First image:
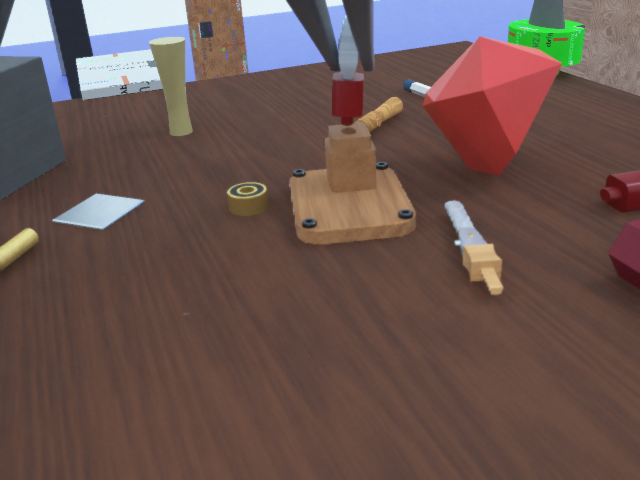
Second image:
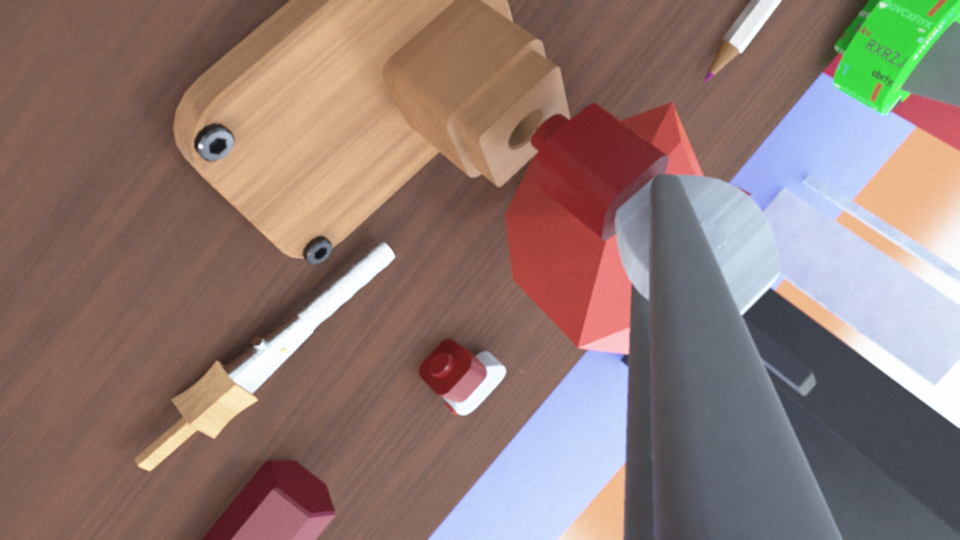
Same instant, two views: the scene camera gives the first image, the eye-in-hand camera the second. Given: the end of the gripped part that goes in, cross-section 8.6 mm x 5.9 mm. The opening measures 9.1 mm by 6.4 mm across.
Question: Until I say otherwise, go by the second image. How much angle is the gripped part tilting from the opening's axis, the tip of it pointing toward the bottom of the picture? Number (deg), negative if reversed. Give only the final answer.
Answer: -1
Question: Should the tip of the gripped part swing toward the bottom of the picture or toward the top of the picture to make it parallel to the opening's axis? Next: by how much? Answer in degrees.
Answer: Down, 1 degree
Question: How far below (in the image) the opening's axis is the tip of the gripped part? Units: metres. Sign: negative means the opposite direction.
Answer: -0.002
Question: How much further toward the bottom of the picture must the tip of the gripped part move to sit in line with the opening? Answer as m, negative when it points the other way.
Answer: 0.002
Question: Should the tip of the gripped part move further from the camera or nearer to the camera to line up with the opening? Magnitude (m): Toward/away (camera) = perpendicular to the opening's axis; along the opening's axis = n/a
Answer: 0.000 m
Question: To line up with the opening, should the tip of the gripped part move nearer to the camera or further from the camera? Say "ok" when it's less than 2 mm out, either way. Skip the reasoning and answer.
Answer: ok
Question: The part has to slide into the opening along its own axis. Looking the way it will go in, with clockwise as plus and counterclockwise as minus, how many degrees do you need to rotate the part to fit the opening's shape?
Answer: -9°
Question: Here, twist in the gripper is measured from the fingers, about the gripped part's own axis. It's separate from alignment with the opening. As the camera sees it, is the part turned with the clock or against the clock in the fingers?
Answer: against
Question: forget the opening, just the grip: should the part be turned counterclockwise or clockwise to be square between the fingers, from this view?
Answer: clockwise
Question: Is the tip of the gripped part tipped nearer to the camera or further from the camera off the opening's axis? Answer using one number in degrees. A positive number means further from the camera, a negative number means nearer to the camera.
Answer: -4
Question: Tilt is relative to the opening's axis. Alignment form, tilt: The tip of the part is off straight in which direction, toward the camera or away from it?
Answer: The tip is off straight by 4° toward the camera.
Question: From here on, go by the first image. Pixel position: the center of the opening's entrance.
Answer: (349, 130)
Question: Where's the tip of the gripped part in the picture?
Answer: (347, 123)
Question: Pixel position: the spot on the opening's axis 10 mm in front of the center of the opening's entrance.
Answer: (348, 110)
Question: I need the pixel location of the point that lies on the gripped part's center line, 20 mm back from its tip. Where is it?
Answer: (348, 80)
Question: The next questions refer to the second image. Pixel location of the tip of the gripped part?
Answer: (546, 129)
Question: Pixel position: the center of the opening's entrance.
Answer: (527, 129)
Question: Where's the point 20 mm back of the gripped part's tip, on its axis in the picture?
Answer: (627, 192)
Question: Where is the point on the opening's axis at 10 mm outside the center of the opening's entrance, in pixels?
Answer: (565, 158)
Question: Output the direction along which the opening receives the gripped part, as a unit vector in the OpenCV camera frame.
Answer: [-0.67, -0.60, 0.44]
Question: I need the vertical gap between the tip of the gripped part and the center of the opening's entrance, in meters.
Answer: 0.003 m
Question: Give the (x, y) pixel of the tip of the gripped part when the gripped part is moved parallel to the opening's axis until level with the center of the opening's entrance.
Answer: (534, 120)
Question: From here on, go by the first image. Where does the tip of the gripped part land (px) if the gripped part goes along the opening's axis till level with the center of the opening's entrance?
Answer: (347, 129)
